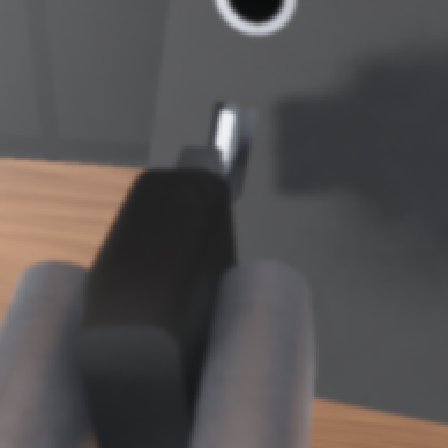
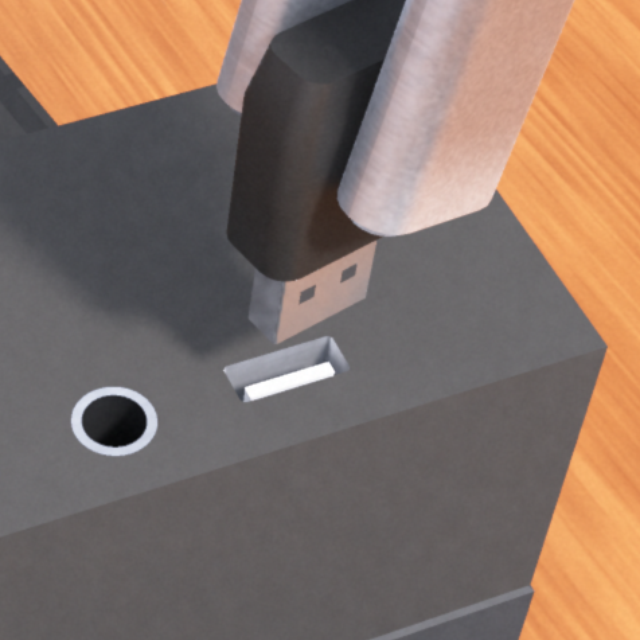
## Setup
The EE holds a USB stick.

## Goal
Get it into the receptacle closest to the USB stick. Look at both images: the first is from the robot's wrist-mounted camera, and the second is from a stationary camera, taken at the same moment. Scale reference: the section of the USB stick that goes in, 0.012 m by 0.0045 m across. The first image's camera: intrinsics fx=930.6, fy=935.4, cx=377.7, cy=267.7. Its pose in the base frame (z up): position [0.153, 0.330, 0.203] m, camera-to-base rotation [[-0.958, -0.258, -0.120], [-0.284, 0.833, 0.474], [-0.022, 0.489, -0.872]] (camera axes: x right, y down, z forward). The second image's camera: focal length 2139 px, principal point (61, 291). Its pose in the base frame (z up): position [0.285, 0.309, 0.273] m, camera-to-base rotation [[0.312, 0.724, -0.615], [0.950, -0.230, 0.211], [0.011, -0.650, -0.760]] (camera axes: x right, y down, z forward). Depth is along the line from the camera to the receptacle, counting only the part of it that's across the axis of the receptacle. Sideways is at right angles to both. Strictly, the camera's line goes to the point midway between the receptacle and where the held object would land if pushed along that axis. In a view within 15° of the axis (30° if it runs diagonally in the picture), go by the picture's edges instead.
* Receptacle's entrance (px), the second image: (286, 368)
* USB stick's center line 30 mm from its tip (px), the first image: (152, 359)
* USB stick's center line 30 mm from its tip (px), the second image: (345, 85)
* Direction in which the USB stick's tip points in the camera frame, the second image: [-0.03, 0.68, 0.73]

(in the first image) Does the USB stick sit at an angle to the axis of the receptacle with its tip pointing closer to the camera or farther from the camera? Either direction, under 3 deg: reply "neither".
neither

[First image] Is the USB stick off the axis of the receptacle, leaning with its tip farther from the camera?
No
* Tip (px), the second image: (306, 308)
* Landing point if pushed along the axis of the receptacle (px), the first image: (222, 160)
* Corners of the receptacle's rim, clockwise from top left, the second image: (222, 367), (330, 335), (351, 369), (242, 403)

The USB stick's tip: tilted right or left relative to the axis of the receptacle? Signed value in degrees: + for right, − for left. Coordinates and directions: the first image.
-2.2

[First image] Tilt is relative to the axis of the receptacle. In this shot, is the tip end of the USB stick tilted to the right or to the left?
It's tilted to the left.
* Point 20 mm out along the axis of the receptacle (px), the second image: (305, 240)

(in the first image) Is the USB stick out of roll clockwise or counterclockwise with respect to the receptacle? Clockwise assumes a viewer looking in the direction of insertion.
Counterclockwise

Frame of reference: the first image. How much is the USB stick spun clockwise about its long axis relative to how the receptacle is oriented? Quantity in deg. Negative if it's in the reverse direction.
-13.6
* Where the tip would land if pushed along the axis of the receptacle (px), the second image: (297, 369)
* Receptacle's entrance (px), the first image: (227, 154)

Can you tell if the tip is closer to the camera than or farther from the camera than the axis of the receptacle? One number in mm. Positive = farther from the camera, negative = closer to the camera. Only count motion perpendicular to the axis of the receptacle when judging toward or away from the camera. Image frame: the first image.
1.1

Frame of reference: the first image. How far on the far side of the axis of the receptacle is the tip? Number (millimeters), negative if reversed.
1.1
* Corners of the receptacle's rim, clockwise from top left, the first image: (215, 100), (257, 110), (240, 204), (199, 195)
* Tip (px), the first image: (207, 195)
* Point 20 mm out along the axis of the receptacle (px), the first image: (195, 229)
